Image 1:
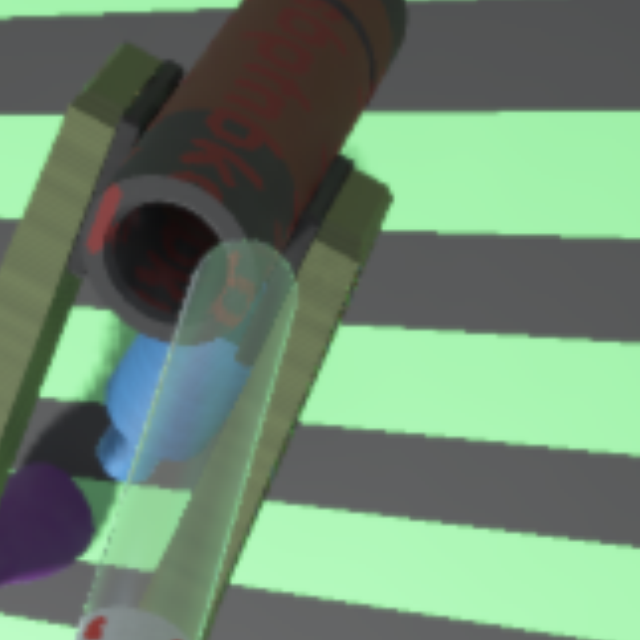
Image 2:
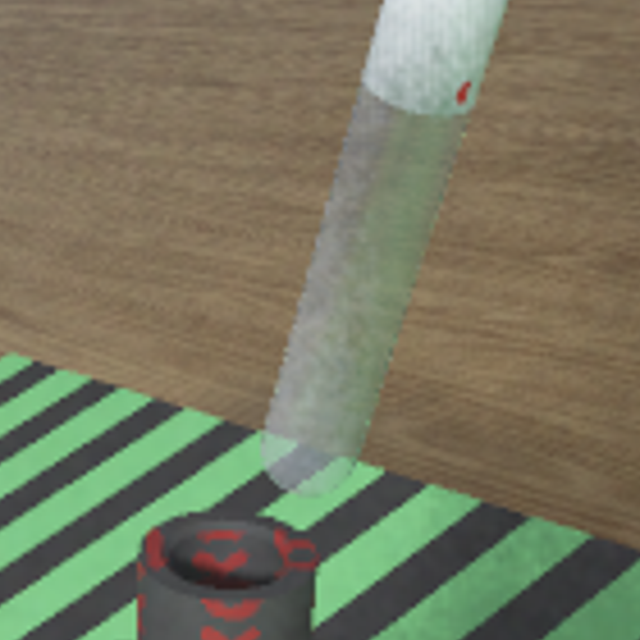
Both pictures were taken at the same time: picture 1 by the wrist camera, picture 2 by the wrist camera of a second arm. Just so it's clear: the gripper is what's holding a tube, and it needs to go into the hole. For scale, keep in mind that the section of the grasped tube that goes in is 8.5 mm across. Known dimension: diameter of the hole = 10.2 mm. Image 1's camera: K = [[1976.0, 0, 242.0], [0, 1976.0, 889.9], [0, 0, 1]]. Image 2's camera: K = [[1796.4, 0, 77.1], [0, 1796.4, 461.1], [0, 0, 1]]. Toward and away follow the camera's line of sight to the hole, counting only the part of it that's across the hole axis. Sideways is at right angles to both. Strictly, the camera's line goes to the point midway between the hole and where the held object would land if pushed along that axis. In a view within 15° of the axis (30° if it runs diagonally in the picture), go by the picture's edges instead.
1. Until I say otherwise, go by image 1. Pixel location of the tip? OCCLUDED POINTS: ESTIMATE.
(254, 258)
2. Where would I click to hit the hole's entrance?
(167, 263)
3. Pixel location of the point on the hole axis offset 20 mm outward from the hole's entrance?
(82, 394)
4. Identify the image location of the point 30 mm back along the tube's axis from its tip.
(166, 548)
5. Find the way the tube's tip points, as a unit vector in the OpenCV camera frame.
[0.22, -0.85, 0.47]
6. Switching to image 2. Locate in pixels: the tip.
(298, 484)
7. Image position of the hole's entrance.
(227, 553)
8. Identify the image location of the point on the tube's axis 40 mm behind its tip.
(422, 74)
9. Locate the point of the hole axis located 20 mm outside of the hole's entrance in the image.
(237, 341)
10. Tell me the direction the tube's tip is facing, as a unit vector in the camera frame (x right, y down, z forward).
[-0.16, 0.77, 0.61]
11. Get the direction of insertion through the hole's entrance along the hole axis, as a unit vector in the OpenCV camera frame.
[0.00, 0.88, 0.47]
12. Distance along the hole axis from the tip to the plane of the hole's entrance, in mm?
3.1 mm
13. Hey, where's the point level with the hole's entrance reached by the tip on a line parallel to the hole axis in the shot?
(296, 515)
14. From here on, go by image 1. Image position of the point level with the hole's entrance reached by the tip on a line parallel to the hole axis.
(266, 239)
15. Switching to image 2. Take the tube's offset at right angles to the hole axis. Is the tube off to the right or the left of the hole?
It's off to the right.
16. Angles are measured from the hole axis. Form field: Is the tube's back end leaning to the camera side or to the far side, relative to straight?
The back end leans 9° to the camera side.
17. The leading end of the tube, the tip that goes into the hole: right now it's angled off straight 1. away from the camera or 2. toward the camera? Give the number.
1
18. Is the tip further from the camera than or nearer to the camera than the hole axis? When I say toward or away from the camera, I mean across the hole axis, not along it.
further
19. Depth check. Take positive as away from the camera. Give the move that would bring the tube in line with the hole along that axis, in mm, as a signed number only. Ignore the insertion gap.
-7.3
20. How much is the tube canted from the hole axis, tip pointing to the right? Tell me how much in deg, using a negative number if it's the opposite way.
-10
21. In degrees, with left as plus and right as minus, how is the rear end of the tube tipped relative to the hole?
-10°
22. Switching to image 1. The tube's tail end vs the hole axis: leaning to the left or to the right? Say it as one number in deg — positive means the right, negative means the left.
10
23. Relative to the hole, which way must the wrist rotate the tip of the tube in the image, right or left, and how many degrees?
Right, 10 degrees
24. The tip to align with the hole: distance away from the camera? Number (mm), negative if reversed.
7.3
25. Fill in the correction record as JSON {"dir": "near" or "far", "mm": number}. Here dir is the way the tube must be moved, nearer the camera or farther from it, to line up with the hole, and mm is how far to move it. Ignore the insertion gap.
{"dir": "far", "mm": 7.3}
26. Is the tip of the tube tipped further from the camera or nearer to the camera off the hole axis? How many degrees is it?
nearer, 9°
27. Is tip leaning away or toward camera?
toward
